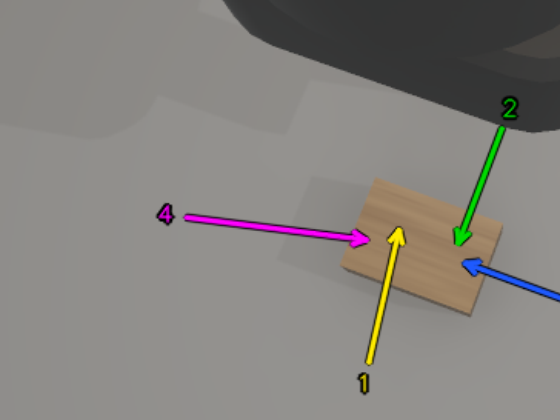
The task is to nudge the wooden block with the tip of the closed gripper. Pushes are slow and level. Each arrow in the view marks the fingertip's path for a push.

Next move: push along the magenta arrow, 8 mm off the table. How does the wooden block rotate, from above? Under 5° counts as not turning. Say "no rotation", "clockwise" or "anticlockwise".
no rotation
